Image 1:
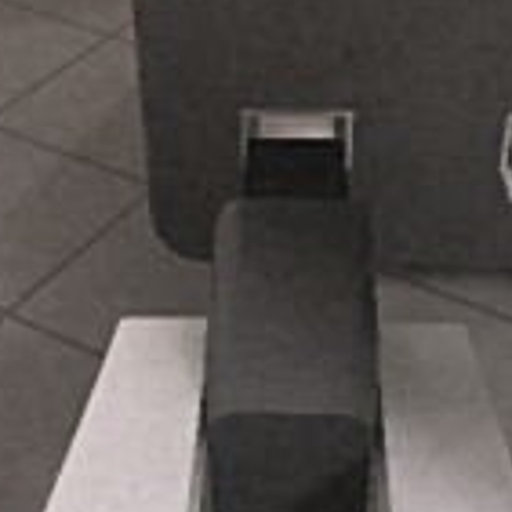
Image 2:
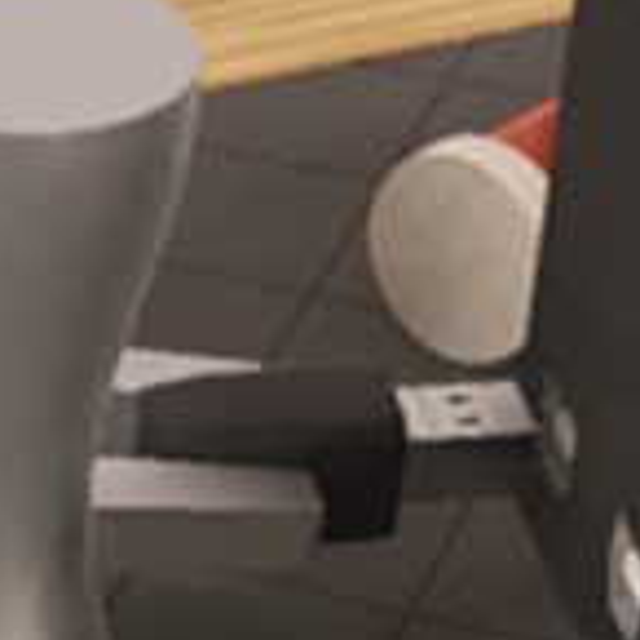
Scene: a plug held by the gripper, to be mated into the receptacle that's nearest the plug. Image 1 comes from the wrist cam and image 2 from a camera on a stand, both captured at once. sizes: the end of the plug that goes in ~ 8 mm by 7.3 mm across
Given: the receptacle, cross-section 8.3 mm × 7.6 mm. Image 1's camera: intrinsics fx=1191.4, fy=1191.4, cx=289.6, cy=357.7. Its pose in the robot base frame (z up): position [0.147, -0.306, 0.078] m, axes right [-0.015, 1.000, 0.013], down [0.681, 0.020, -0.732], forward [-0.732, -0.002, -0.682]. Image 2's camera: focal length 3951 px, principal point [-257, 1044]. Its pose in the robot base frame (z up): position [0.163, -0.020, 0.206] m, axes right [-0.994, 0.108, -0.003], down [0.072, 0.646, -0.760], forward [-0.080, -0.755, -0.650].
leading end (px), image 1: [296, 174]
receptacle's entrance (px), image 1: [296, 154]
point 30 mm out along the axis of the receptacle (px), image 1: [291, 405]
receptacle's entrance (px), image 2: [556, 441]
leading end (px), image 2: [523, 442]
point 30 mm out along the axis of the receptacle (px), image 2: [218, 462]
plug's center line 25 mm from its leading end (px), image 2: [241, 459]
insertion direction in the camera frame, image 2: [0.99, -0.07, 0.08]
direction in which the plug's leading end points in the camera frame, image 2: [0.99, -0.07, 0.08]
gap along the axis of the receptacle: 3 mm
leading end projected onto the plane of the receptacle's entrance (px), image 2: [557, 440]
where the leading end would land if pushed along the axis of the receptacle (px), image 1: [296, 153]
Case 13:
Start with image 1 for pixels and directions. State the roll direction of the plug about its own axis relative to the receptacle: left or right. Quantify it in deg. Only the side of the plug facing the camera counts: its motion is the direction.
0 degrees
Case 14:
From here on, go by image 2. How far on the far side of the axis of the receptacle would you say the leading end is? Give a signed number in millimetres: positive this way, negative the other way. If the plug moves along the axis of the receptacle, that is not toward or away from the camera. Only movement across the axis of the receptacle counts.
0
